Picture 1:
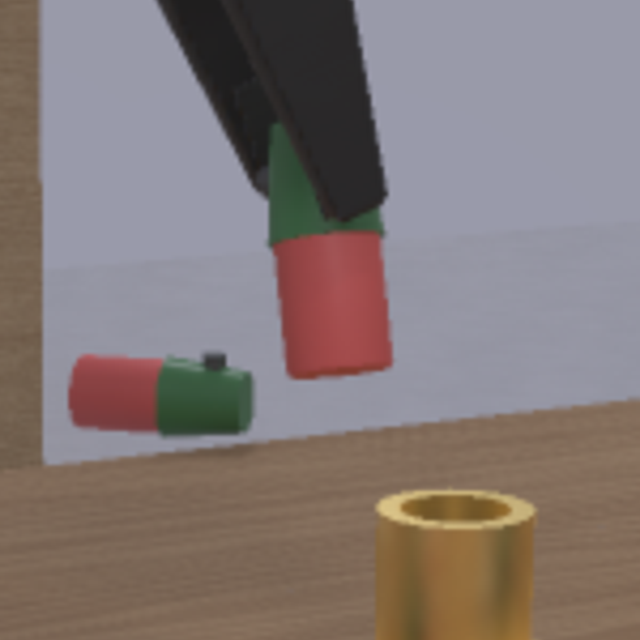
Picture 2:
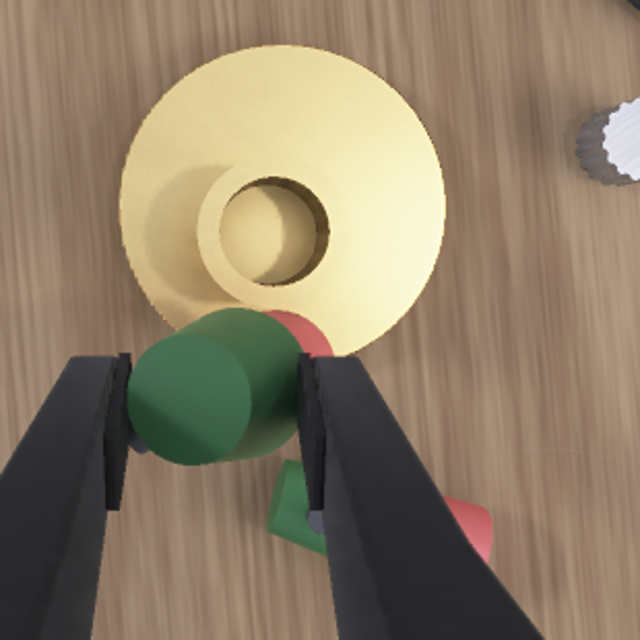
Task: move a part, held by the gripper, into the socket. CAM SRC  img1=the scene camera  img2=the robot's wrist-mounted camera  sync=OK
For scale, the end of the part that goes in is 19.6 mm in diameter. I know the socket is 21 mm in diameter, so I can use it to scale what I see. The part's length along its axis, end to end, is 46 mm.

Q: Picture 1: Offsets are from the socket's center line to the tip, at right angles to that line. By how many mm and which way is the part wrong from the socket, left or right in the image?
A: 22 mm left

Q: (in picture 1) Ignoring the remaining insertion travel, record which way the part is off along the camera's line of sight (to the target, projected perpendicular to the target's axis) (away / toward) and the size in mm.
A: Toward, 9 mm

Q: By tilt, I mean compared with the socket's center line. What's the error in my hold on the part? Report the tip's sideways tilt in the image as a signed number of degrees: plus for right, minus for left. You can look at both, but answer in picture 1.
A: 7°

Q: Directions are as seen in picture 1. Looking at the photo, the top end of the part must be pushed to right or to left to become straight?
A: right

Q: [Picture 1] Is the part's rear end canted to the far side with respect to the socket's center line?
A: Yes

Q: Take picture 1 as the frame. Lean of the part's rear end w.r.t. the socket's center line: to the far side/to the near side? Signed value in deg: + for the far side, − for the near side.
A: 17
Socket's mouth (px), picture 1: (455, 508)
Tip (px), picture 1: (340, 372)
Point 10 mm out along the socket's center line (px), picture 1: (456, 456)
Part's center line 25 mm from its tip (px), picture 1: (326, 235)
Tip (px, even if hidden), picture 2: (278, 369)
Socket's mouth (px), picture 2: (274, 231)
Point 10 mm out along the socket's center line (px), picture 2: (278, 230)
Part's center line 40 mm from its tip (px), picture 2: (202, 394)
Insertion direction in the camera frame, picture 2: [-0.01, 0.02, 1.00]
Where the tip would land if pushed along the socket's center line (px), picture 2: (268, 354)
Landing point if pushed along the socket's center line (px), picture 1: (338, 518)

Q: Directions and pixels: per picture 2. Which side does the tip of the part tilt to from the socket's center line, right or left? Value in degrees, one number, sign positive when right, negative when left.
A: 18

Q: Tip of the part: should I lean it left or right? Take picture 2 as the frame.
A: Left.
